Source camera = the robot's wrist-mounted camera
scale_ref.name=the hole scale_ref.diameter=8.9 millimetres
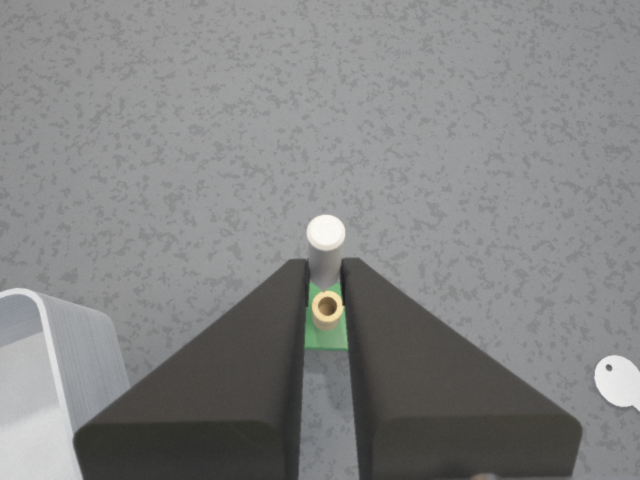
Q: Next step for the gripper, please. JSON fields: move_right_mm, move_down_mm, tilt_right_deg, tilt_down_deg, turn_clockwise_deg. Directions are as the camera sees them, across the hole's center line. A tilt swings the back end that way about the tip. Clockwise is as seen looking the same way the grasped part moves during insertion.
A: {"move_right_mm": 2.7, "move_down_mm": -0.6, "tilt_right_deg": 0, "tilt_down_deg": 4, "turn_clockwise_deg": 0}

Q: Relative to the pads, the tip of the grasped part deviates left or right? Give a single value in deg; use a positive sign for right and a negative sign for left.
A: -1
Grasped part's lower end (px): (323, 290)
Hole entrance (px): (327, 306)
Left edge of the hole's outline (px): (317, 306)
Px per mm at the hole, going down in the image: 2.2
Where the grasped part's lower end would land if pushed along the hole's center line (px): (321, 307)
